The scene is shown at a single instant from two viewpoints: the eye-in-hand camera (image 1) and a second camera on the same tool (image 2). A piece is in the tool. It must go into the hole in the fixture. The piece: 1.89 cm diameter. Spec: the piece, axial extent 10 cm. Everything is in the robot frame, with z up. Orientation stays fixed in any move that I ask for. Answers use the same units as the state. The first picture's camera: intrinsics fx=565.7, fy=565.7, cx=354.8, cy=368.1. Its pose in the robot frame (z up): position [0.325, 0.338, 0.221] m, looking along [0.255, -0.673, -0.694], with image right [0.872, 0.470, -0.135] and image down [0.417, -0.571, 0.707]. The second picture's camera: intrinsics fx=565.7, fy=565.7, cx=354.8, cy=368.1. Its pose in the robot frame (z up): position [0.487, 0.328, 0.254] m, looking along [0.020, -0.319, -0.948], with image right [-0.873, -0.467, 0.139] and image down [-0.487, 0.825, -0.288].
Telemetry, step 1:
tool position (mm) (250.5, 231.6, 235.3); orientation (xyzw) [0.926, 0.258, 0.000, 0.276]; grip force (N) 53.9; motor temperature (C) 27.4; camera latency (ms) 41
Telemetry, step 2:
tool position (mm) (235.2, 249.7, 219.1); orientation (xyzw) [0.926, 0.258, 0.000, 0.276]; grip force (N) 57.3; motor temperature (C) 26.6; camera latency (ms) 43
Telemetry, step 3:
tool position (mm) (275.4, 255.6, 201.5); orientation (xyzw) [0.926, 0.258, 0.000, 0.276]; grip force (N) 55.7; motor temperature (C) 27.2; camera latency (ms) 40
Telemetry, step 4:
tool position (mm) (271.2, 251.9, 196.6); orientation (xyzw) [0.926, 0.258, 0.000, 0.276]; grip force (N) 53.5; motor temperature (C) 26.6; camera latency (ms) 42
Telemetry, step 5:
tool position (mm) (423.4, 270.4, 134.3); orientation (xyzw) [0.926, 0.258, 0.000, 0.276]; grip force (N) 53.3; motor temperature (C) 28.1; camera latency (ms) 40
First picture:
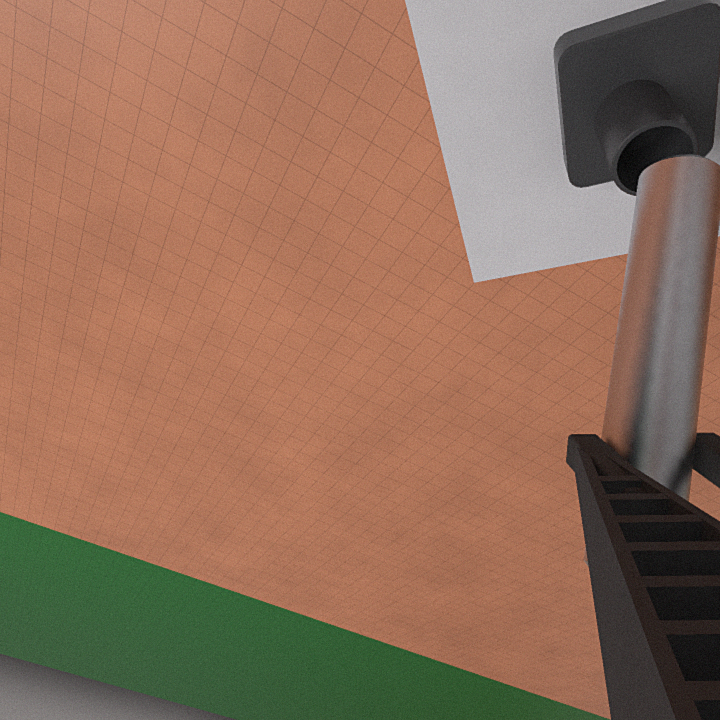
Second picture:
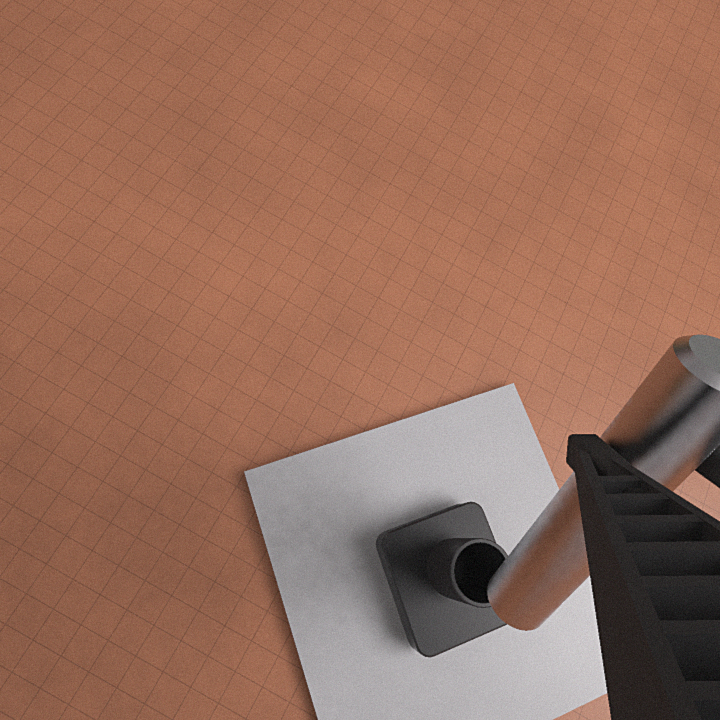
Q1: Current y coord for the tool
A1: 270.4
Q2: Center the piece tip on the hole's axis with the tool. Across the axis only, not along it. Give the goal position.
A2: (428.2, 264.3, 134.3)
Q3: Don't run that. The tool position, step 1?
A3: (250.5, 231.6, 235.3)
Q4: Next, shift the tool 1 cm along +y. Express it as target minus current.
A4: (0.0, 10.0, 0.0)
